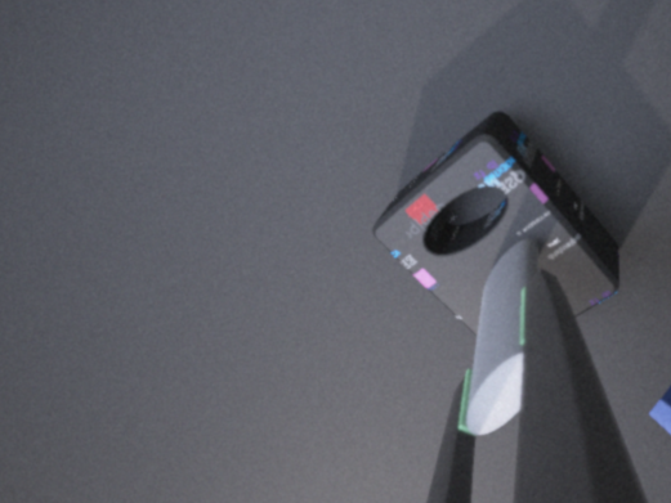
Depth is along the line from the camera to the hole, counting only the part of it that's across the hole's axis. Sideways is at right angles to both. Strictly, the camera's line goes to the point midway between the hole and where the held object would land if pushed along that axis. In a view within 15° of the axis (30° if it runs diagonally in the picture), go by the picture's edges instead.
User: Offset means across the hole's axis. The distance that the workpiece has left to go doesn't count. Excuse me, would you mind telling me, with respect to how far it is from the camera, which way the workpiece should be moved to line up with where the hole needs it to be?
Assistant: Nearer the camera
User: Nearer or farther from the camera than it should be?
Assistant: farther
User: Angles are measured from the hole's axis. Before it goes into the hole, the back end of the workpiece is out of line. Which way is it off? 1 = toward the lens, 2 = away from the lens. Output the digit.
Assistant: 1
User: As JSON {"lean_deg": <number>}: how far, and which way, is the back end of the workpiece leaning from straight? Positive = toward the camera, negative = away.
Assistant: {"lean_deg": 5}
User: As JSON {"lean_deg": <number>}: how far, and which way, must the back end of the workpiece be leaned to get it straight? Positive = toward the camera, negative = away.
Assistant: {"lean_deg": -5}
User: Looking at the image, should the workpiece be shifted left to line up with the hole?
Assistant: Yes
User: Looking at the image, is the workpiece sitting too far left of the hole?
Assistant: No
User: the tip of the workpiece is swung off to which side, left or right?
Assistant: left
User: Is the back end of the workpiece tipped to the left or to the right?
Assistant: right
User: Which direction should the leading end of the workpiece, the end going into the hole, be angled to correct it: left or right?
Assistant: right
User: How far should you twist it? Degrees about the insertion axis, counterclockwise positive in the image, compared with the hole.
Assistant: -19
